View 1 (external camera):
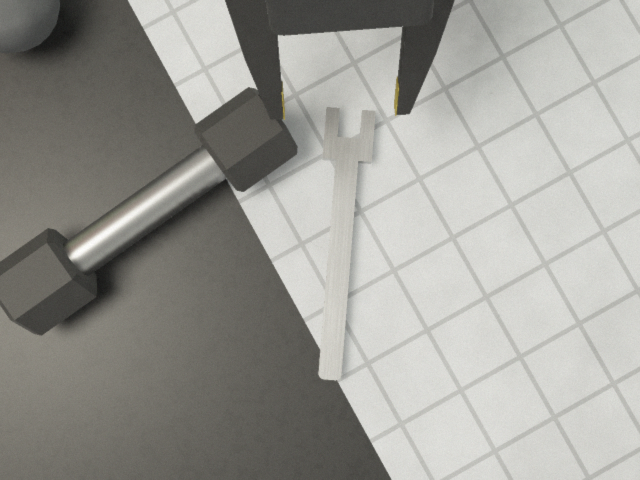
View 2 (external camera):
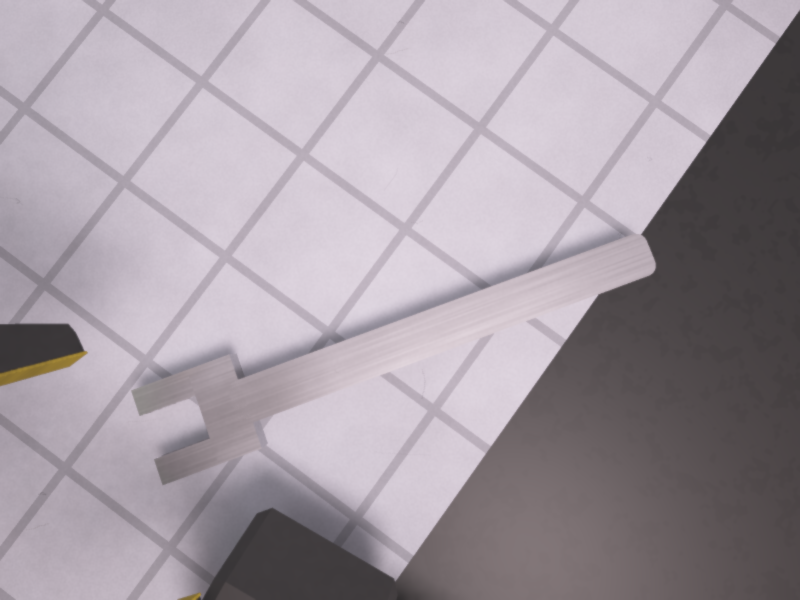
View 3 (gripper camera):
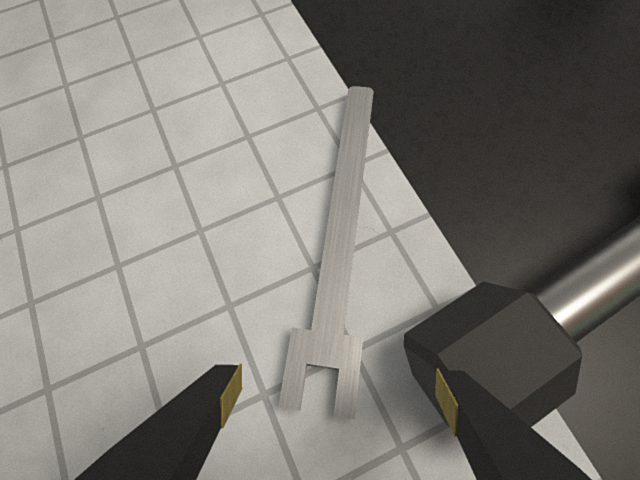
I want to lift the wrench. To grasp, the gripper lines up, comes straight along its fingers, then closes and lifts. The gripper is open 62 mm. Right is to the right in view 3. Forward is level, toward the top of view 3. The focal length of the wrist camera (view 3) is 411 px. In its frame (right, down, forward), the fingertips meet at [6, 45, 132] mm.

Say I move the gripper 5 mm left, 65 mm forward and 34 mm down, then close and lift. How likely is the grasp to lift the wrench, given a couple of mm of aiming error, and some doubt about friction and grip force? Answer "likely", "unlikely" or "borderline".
borderline
